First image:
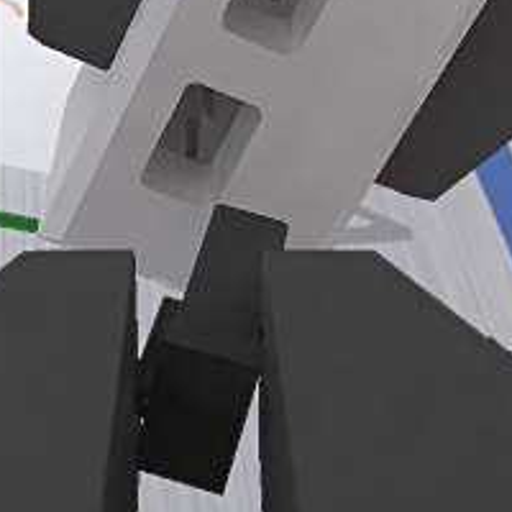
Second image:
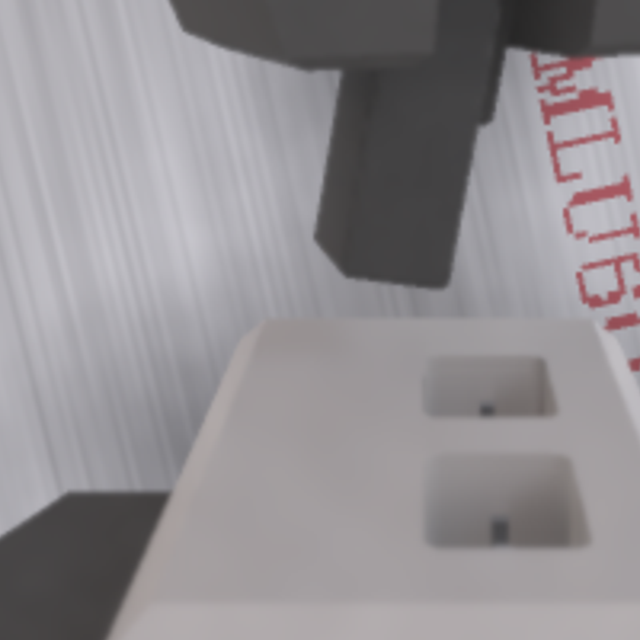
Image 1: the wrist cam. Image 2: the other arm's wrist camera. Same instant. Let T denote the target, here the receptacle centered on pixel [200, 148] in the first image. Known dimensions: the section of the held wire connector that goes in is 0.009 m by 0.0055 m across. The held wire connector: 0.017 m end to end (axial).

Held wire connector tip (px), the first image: (239, 260)
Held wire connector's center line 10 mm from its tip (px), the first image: (215, 344)
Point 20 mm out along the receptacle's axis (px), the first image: (200, 313)
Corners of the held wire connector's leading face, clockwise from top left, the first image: (216, 199), (290, 221), (261, 318), (191, 298)
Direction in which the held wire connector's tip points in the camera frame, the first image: [0.20, -0.45, 0.87]
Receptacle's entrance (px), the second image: (488, 385)
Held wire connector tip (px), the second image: (377, 266)
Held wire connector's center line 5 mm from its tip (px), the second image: (394, 169)
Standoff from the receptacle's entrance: 4.7 mm
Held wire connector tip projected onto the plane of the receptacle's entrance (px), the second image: (378, 354)
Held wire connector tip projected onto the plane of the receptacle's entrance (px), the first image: (237, 225)

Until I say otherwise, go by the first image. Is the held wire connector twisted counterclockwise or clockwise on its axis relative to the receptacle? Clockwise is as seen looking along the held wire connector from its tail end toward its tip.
Counterclockwise

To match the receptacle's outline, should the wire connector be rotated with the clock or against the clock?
with

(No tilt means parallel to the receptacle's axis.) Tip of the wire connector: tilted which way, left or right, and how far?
10.9° to the right

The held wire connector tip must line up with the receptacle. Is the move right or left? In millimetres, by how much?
2.6 mm left

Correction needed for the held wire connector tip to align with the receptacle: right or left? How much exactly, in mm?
2.6 mm left

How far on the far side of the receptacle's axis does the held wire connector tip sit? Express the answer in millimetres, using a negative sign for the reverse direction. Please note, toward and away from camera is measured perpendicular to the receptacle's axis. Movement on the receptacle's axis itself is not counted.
6.9

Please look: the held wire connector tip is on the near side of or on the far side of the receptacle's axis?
Far side

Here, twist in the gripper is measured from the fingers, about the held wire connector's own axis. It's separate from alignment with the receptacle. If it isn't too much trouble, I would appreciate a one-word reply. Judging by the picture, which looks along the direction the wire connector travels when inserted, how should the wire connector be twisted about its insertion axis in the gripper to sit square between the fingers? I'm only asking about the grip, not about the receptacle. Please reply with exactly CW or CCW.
CCW

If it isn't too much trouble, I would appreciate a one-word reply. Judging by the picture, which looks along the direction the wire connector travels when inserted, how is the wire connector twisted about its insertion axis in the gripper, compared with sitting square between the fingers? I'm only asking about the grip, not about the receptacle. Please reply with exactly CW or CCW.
CW
